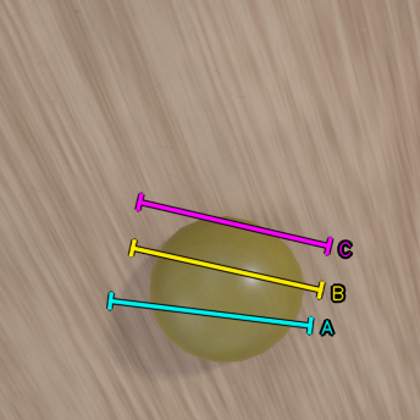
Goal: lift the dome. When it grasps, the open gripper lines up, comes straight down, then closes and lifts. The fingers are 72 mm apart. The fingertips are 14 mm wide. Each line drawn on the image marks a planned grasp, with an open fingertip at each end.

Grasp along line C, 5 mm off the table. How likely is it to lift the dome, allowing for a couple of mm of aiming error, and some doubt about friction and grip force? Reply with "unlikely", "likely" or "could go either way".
unlikely
